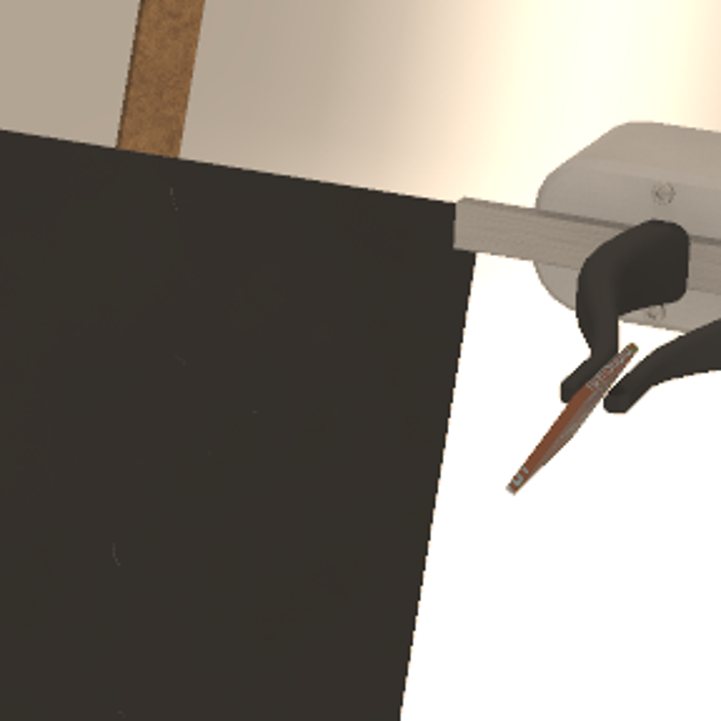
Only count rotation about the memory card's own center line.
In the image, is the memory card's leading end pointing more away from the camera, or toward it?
Toward

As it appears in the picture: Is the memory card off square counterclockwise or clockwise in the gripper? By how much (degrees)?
Clockwise, 31°

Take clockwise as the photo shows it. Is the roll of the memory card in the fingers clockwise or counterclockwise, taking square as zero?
Clockwise
